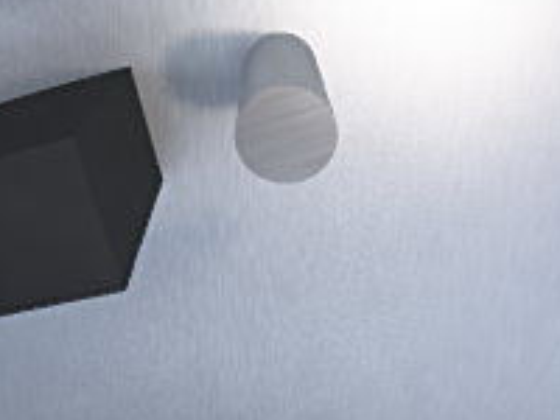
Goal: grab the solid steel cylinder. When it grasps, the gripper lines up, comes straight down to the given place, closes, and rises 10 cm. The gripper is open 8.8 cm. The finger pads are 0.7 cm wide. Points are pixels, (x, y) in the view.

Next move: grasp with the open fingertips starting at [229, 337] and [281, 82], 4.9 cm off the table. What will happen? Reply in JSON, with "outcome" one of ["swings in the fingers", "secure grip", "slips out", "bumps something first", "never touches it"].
{"outcome": "bumps something first"}
